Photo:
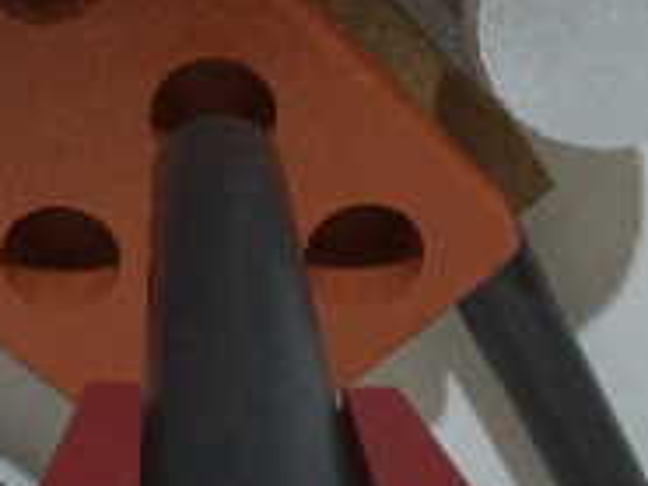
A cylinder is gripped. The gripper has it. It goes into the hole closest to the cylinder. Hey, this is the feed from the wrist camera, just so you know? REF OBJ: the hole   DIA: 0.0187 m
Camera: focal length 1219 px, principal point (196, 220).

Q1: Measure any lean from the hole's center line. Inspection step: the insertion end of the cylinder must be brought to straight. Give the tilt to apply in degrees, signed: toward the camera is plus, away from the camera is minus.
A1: 2°
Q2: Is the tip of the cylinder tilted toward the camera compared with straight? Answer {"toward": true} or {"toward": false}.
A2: {"toward": false}
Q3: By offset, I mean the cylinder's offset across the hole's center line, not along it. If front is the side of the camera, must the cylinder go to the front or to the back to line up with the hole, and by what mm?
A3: To the front, 1.0 mm.
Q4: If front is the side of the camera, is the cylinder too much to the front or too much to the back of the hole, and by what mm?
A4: Too much to the back, 1.0 mm.
